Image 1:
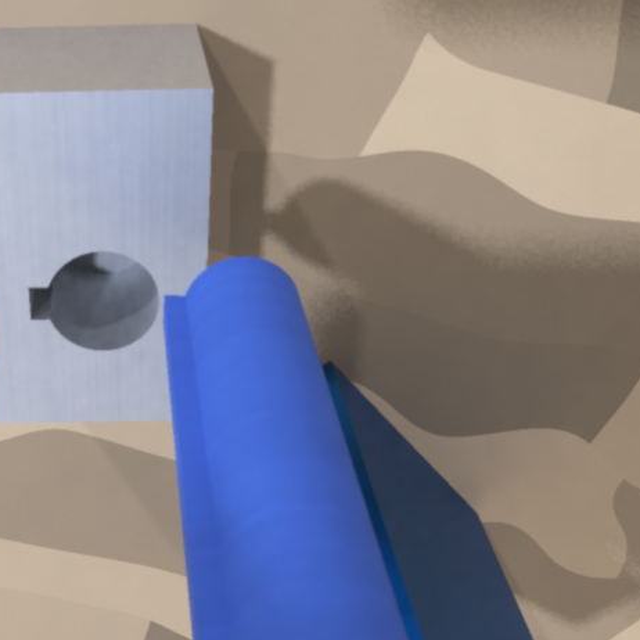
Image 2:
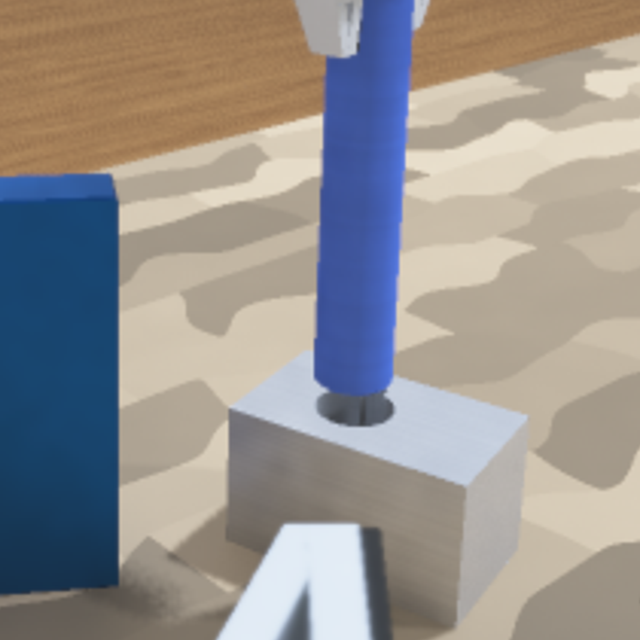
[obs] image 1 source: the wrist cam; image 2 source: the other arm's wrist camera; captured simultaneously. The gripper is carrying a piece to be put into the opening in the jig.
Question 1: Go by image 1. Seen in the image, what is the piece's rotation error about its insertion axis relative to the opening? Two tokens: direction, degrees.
clockwise 2

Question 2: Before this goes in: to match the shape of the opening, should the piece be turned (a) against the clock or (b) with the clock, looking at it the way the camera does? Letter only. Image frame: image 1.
a

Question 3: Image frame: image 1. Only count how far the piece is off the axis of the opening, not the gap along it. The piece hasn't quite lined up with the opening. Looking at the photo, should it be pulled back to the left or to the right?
It should be pulled back to the left.

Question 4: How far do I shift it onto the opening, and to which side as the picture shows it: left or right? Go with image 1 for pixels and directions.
20.2 mm to the left

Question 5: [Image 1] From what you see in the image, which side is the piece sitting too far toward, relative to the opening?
The right

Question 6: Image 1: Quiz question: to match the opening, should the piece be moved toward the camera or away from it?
Away from it

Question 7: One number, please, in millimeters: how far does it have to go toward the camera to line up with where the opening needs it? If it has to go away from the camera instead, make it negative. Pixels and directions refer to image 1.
-6.8 mm
